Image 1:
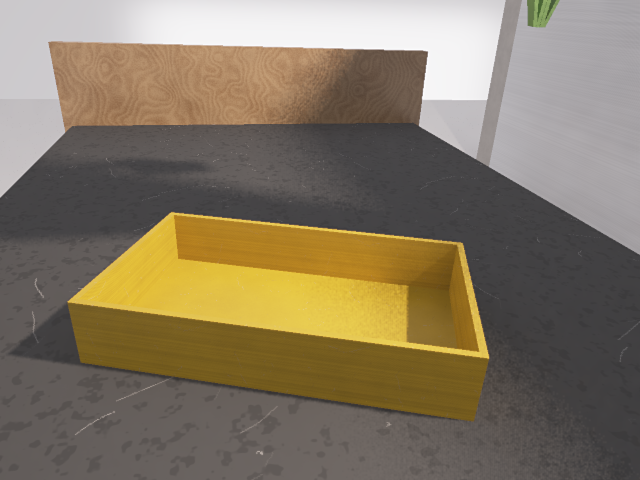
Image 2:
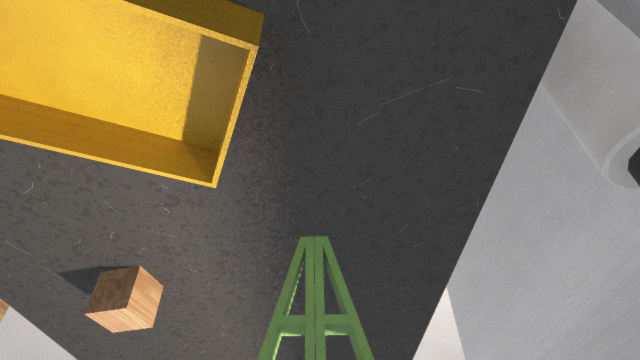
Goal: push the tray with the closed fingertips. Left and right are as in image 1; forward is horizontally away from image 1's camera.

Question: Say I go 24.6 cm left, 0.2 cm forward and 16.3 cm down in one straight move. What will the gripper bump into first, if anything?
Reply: The tray
